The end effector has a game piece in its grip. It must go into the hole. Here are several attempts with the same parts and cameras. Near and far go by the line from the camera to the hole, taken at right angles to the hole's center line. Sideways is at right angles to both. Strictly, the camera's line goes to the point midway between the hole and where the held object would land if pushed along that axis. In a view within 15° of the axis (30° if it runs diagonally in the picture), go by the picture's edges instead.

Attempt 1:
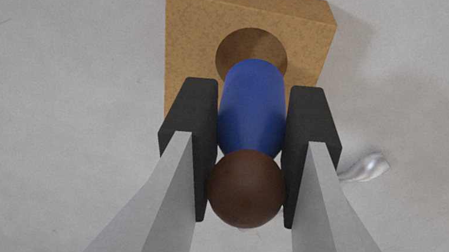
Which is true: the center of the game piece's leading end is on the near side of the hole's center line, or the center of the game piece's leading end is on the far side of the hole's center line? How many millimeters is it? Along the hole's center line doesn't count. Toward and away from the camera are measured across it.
4.4 mm to the far side

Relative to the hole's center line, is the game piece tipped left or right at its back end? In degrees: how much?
0°
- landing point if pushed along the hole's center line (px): (255, 75)

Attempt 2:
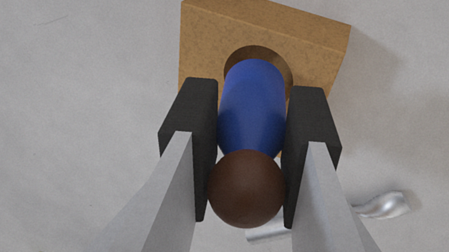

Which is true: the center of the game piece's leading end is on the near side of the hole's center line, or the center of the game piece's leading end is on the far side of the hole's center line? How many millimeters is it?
0.3 mm to the far side

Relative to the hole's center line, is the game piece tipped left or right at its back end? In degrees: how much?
13° right
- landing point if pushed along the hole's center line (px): (257, 81)

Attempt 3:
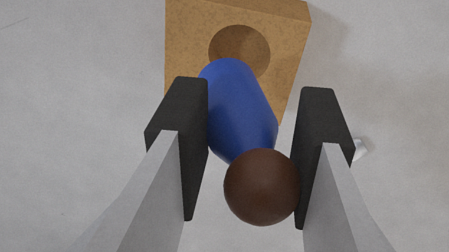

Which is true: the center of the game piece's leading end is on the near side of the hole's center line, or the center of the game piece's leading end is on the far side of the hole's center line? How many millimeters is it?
1.2 mm to the near side

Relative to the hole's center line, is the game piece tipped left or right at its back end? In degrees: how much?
17° right
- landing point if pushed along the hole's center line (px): (232, 51)

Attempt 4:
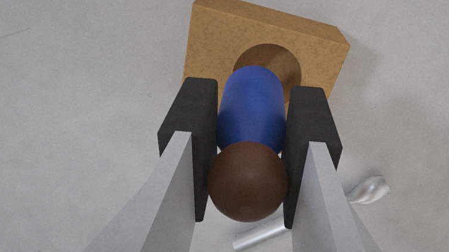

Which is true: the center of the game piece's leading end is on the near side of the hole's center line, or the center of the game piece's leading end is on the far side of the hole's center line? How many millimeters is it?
2.0 mm to the far side

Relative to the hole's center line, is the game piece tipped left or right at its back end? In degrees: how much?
0°
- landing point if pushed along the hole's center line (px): (254, 83)

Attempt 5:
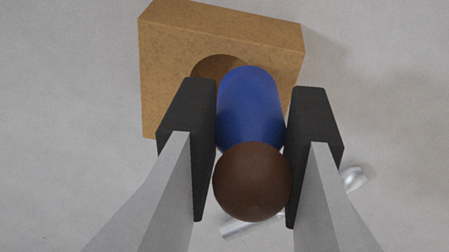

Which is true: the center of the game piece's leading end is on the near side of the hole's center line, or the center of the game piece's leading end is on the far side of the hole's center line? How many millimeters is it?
2.0 mm to the near side

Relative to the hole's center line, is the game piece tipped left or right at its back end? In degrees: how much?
3° right
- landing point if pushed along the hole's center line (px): (248, 86)

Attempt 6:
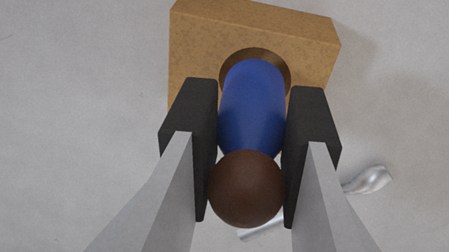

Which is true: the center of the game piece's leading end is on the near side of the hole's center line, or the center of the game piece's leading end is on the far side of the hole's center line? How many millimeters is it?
0.0 mm

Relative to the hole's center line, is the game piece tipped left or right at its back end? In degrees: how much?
0°
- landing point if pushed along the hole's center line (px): (254, 81)

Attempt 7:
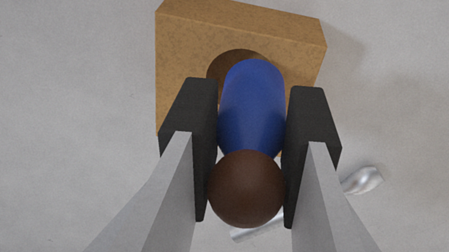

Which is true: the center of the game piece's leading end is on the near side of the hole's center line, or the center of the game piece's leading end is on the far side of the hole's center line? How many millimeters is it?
0.8 mm to the near side

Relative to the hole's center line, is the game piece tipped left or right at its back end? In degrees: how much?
0°
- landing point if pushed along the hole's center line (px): (254, 82)
